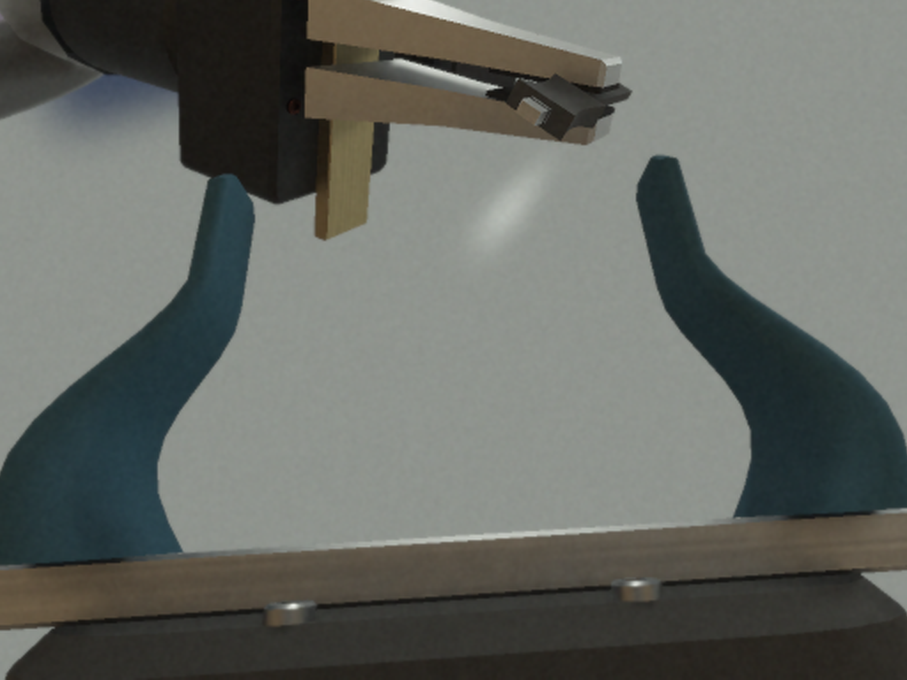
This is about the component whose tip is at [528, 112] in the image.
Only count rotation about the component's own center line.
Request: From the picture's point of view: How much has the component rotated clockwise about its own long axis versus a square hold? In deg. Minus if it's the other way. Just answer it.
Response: 21
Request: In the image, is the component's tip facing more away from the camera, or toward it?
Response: toward
